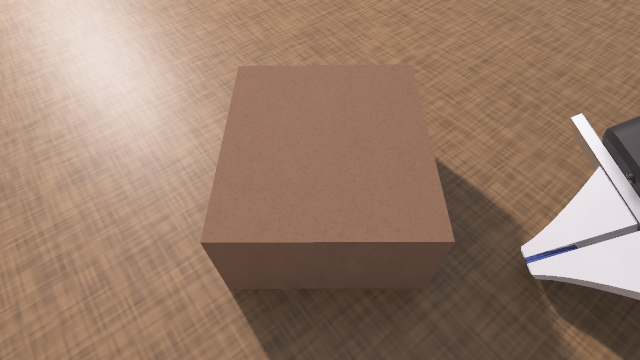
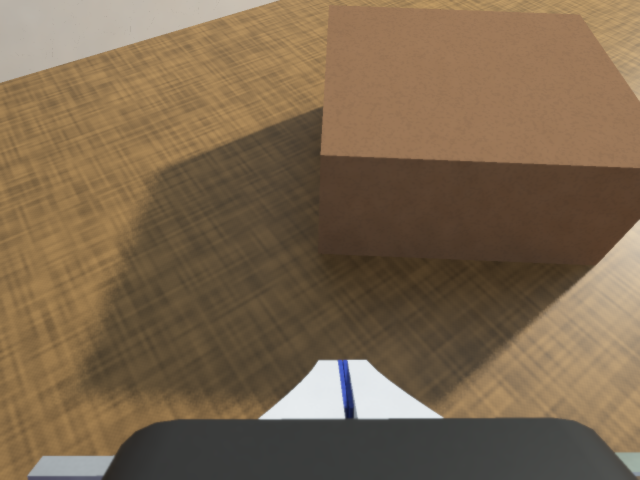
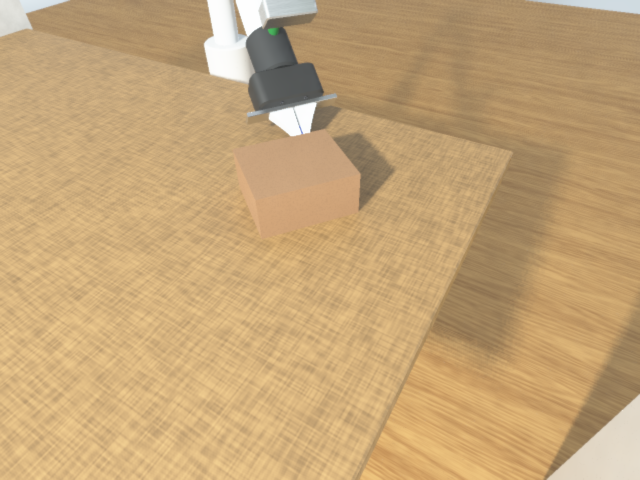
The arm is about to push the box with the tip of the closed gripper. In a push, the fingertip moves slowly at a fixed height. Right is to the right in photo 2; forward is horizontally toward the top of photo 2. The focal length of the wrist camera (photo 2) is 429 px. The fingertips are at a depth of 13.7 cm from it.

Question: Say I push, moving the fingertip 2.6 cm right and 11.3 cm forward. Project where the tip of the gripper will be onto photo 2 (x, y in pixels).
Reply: (388, 138)

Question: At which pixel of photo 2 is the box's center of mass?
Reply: (455, 128)

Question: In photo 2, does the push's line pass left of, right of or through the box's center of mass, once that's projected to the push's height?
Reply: Left of it

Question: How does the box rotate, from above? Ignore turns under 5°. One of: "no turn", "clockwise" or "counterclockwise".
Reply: clockwise

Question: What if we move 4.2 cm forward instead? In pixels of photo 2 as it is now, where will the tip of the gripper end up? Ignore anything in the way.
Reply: (338, 260)

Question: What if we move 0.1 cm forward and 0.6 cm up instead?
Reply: (343, 359)

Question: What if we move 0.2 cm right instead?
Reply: (347, 368)

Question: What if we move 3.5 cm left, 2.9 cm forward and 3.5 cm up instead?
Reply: (226, 228)
